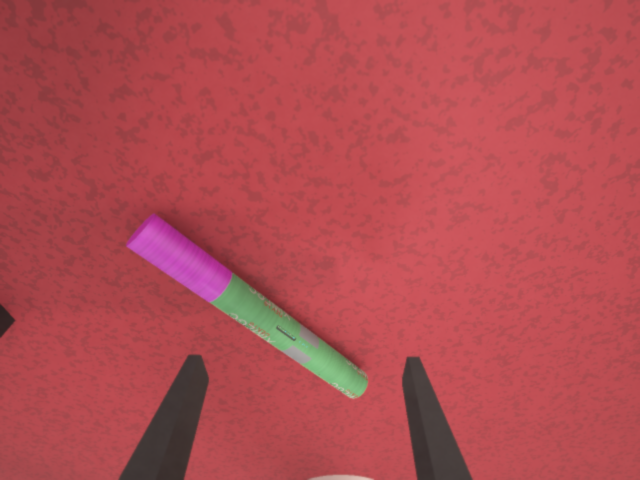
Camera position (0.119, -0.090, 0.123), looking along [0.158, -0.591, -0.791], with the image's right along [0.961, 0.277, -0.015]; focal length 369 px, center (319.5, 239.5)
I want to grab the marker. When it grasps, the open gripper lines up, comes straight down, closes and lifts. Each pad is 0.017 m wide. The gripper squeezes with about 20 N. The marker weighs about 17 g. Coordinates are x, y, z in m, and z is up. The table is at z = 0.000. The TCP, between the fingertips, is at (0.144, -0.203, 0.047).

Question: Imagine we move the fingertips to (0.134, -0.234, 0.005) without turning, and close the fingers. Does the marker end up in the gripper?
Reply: Yes
